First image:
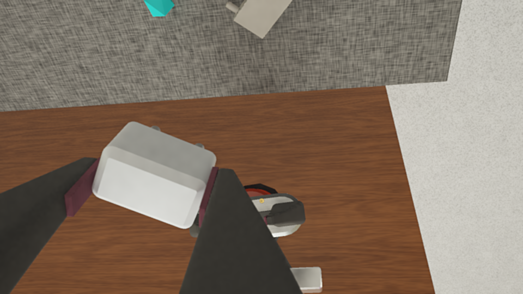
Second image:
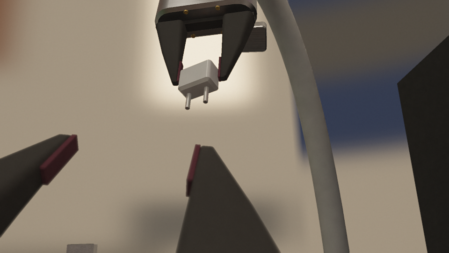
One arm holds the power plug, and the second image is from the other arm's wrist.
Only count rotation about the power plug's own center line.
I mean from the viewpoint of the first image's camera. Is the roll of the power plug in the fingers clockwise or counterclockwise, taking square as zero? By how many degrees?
clockwise, 19°
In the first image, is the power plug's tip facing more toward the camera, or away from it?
away
